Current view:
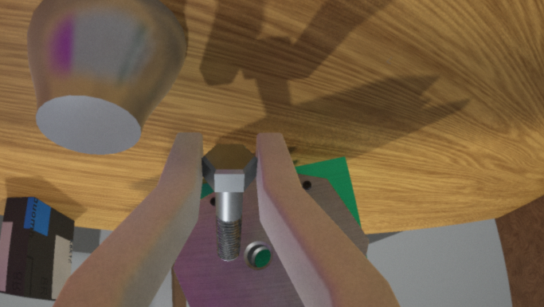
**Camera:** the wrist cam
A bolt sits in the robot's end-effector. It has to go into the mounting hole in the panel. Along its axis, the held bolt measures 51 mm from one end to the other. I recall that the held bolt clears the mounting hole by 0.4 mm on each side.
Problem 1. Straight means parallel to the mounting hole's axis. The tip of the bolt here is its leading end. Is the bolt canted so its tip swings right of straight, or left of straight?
Left

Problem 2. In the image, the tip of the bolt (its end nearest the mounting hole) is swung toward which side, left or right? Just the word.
left

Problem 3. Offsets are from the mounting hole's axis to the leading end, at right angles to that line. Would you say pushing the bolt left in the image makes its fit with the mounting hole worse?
Yes

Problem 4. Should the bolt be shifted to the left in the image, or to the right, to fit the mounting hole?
It should be shifted to the right.

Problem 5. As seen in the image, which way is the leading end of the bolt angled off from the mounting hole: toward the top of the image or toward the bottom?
bottom
